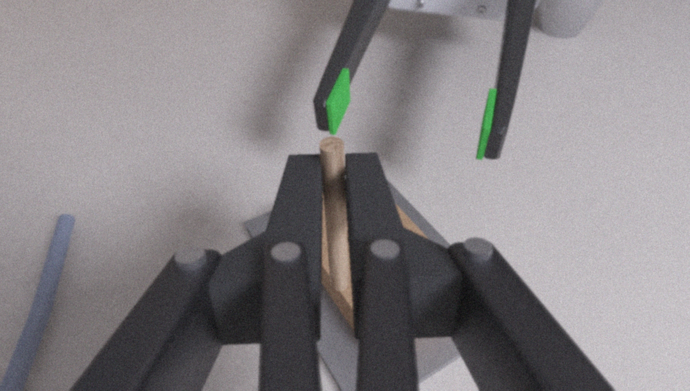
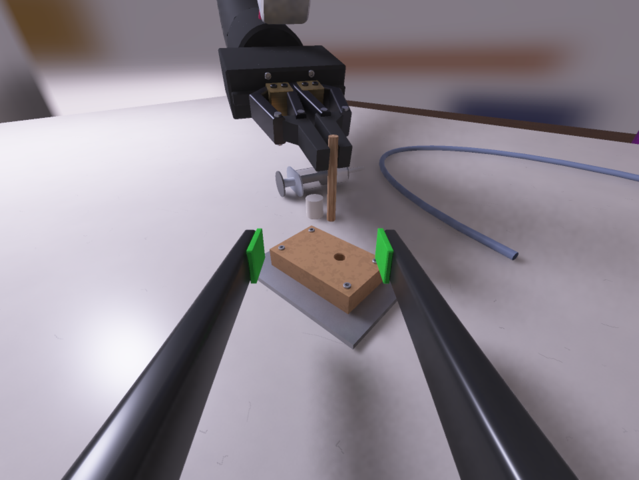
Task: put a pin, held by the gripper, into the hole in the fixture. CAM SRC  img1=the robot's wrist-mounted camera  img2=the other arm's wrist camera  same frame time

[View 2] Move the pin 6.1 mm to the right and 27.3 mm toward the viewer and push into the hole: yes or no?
Yes. It's already straight, so go ahead.
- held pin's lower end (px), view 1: [339, 283]
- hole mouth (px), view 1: [350, 234]
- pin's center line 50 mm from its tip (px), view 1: [332, 157]
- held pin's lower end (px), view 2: [331, 219]
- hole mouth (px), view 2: [340, 256]
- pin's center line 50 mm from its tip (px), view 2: [333, 143]
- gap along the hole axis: 10.2 mm
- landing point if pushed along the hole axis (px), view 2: [331, 232]
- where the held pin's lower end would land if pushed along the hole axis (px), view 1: [340, 301]
